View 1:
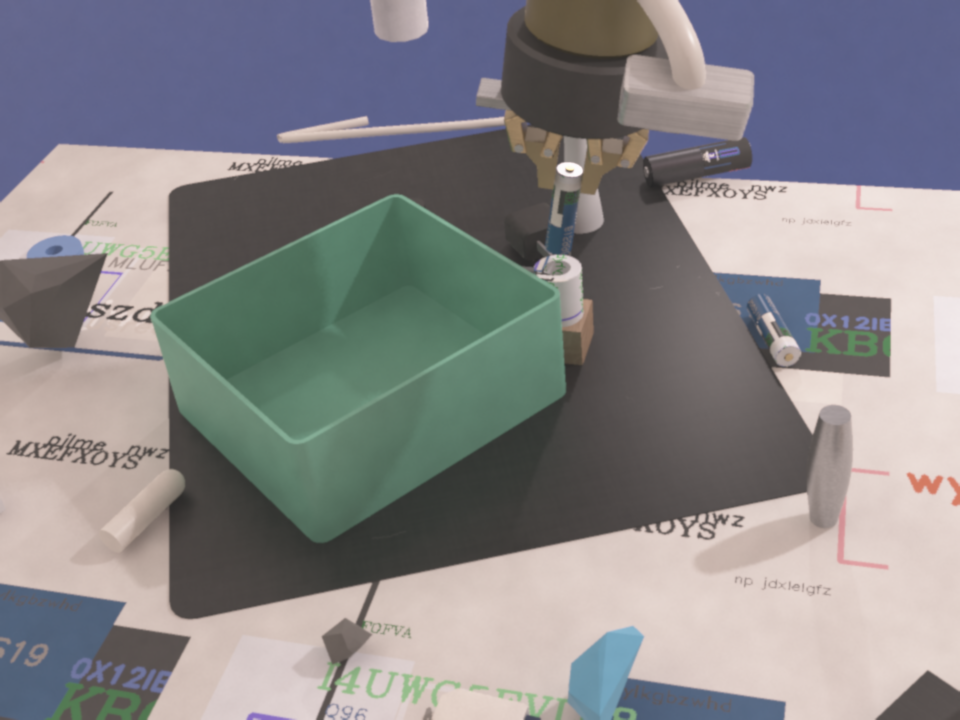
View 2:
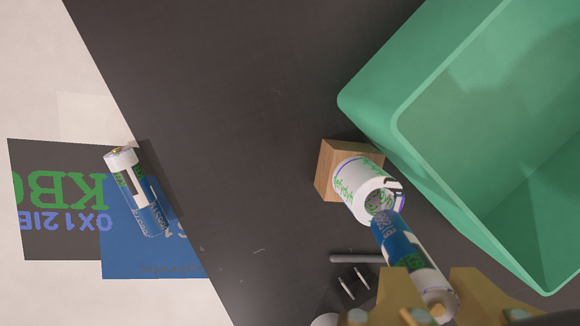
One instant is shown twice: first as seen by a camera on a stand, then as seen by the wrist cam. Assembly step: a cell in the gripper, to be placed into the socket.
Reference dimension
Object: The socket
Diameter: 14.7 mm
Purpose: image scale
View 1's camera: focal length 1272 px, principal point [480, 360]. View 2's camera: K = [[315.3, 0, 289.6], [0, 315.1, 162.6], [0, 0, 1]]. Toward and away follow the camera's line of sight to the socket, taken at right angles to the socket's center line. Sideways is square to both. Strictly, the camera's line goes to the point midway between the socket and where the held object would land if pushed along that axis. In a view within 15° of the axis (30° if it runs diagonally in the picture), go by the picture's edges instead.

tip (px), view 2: [386, 223]
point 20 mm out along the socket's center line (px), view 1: [555, 237]
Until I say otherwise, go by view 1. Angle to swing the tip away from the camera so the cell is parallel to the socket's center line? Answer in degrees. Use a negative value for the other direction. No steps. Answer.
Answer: -1.7
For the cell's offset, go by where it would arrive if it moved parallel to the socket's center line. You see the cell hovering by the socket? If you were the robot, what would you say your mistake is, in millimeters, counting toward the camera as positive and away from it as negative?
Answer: -6 mm
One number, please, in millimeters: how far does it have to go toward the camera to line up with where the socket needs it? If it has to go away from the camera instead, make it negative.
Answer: +6 mm
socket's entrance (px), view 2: [379, 202]
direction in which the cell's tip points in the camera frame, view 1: [-0.08, 0.76, 0.65]
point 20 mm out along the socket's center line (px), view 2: [400, 223]
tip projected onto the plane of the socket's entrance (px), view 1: [558, 261]
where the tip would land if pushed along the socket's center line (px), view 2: [377, 213]
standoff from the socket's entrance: 9 mm
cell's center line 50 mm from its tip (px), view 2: [436, 308]
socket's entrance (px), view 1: [557, 267]
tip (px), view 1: [558, 248]
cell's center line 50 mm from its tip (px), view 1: [569, 169]
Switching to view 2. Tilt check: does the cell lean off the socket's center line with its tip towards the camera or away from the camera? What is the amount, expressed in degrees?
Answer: away, 7.3 degrees
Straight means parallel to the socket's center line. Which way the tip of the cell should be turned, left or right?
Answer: It should be turned to the left.
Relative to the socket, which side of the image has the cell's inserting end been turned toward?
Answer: Right
